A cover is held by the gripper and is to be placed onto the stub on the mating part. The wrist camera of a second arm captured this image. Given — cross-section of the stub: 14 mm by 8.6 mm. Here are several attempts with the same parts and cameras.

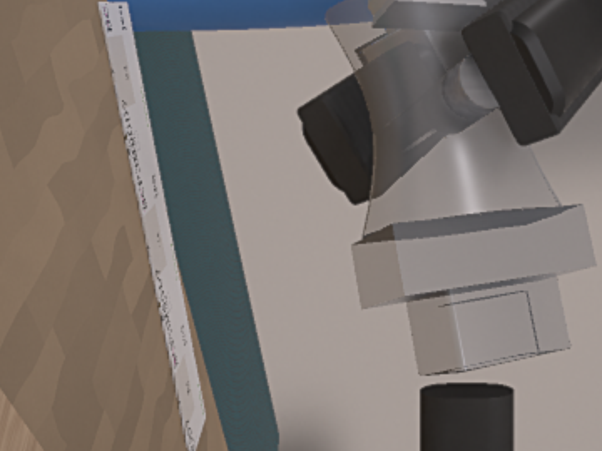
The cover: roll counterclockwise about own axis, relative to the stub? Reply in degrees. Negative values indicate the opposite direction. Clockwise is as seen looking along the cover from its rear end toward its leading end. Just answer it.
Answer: 30
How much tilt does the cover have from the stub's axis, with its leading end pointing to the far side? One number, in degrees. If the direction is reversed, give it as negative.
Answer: -10
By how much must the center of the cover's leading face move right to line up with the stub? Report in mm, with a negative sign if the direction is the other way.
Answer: -4.1
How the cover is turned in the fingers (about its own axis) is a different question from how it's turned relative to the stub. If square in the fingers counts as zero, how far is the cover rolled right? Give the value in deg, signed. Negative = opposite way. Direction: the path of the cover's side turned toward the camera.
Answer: -23
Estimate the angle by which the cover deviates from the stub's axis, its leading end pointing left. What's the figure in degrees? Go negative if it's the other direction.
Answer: -11
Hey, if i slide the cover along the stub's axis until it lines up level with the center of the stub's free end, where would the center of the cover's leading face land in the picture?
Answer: [494, 390]
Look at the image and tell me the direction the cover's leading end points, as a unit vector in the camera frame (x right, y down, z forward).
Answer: [0.18, 0.97, -0.15]

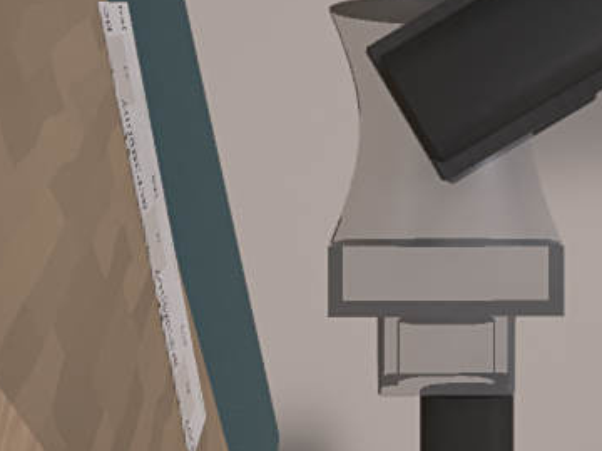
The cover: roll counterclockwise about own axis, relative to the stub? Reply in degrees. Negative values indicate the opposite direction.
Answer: 2
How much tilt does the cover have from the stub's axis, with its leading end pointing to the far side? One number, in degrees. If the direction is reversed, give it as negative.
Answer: 0
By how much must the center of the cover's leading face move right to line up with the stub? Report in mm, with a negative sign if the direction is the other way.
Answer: 3.0
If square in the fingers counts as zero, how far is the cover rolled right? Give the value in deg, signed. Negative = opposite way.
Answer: 2
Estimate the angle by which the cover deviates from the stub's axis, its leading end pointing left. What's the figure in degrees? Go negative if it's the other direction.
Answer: 0
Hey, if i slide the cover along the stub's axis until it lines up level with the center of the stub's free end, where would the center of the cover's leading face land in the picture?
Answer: [446, 390]
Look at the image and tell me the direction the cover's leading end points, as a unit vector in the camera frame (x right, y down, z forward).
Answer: [0.00, 1.00, 0.02]

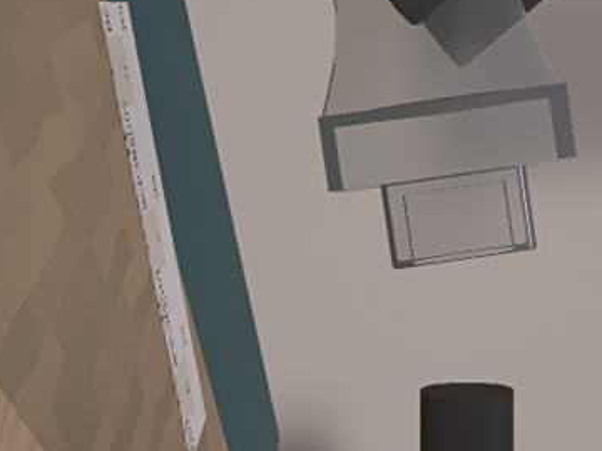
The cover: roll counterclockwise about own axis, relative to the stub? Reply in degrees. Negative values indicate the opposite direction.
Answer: 2
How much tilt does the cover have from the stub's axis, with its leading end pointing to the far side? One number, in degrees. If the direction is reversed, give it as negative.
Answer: 0
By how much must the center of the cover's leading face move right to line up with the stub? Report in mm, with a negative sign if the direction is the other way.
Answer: 0.5
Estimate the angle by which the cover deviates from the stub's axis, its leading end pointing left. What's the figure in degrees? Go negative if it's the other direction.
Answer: -8
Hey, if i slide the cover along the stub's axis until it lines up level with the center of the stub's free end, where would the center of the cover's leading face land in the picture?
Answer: [463, 400]
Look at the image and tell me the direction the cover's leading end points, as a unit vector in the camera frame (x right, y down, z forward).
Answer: [0.14, 0.99, 0.02]

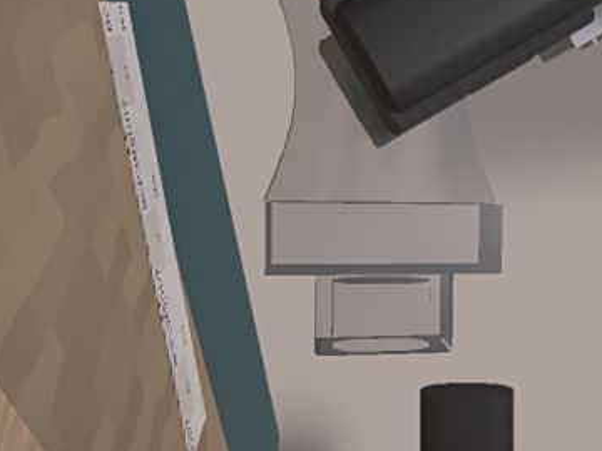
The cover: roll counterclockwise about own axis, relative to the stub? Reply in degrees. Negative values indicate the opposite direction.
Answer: 11
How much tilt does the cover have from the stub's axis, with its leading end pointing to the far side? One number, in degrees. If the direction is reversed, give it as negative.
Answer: 0
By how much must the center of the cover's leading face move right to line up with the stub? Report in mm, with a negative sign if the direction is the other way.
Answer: 12.6
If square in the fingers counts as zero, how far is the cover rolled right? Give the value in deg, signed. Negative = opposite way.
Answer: 0
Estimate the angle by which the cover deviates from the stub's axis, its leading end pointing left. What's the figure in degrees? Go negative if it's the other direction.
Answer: 1
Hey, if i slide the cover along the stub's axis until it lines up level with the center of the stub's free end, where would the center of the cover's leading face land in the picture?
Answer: [381, 390]
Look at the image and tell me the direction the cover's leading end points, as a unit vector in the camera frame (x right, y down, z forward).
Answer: [-0.01, 1.00, 0.03]
